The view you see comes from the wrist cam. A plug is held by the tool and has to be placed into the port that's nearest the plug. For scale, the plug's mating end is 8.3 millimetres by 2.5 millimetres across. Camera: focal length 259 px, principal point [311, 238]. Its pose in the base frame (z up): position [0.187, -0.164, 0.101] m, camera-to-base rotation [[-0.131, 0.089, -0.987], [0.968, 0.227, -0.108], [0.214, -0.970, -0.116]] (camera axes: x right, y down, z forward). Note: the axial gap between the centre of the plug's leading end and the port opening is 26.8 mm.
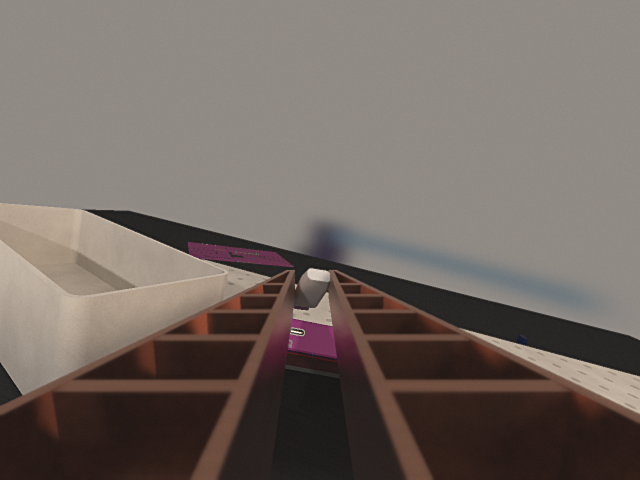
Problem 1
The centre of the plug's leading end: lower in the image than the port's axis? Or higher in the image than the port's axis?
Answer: higher

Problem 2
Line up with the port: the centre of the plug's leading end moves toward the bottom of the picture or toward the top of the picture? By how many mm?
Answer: down, 6 mm

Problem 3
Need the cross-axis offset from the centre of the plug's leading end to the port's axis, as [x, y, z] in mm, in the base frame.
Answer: [3.2, 2.6, -4.2]

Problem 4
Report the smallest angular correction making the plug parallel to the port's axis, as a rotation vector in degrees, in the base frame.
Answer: [2, 11, -5]

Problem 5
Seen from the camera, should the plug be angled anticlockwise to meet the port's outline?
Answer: No

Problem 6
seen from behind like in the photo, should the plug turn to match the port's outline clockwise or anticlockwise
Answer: clockwise

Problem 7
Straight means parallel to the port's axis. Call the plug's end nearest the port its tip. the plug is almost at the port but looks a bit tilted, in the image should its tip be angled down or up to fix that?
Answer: its tip should be angled up.

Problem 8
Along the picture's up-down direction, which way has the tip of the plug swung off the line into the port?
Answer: Downward

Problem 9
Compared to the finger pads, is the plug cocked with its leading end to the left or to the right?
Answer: left
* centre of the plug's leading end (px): [300, 307]
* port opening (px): [296, 331]
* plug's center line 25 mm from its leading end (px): [315, 281]
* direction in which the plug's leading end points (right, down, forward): [-0.29, 0.65, 0.70]
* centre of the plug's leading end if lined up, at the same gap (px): [303, 319]
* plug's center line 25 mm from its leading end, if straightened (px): [308, 289]
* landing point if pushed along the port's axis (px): [295, 321]
